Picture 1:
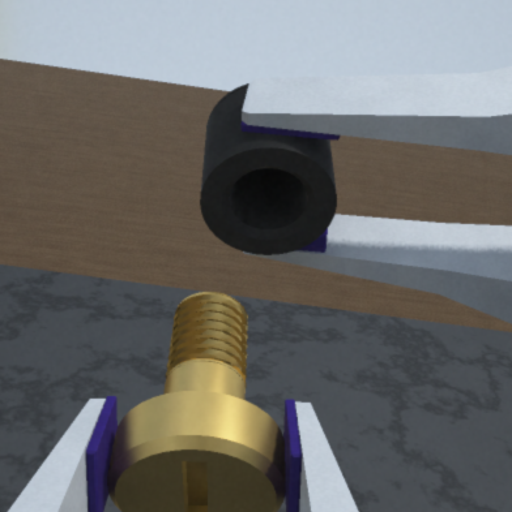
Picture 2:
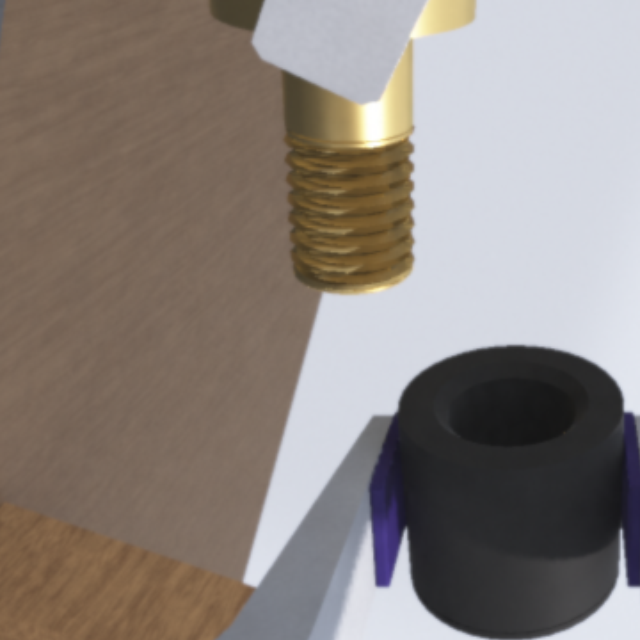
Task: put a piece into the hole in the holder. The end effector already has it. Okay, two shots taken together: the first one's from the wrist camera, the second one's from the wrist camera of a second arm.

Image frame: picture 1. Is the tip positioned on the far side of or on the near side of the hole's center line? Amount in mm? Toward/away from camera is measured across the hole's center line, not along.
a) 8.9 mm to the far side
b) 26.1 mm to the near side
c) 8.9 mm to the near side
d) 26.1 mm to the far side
d
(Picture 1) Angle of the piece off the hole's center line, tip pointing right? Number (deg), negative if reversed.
+0.8
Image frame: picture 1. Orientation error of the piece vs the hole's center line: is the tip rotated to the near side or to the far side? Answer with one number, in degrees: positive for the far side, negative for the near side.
+3.2
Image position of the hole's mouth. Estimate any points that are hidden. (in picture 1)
(268, 204)
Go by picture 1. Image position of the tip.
(211, 317)
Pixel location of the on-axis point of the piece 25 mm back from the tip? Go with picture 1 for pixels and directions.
(205, 388)
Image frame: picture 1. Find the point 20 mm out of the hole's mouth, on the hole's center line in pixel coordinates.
(269, 256)
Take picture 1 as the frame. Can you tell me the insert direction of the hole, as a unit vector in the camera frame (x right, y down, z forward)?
[0.00, -0.68, 0.73]
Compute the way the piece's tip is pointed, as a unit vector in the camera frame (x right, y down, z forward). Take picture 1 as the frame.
[0.01, -0.64, 0.77]
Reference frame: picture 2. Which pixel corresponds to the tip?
(353, 270)
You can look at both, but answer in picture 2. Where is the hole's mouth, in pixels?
(511, 401)
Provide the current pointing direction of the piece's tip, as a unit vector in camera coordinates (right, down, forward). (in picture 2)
[-0.06, 0.91, 0.40]
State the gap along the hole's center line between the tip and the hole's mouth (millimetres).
15.8
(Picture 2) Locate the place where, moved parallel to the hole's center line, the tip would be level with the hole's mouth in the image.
(361, 354)
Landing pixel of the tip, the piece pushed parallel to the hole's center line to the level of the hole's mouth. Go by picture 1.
(213, 275)
